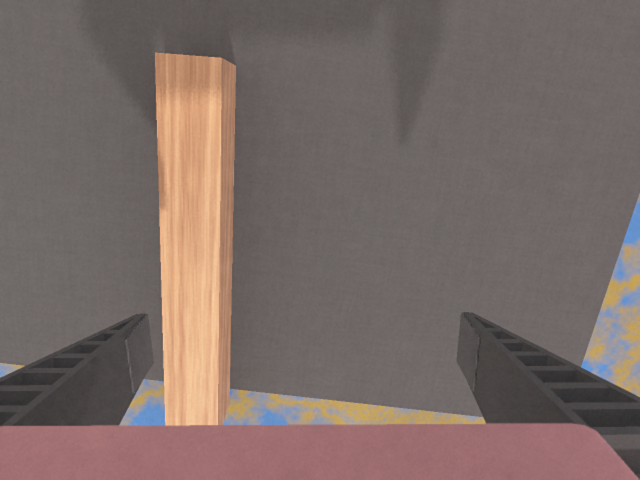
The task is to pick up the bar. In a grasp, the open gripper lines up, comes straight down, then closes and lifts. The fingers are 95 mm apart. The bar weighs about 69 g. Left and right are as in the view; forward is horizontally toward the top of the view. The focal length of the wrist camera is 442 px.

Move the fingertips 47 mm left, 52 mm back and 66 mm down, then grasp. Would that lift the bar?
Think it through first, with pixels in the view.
Open fingertips: (115, 368) and (311, 367)
Their height above the table: 11 mm
Way in: clear.
The fingers overlap it by 17 mm from their tips.
Width at the pads: 23 mm
Once gripped, the pads press on it head-on.
Weight: about 69 g
Center of mass: (199, 261), 56 mm horizontally from the middle of where it's gripped
The pads can hold that.
Answer: Yes.
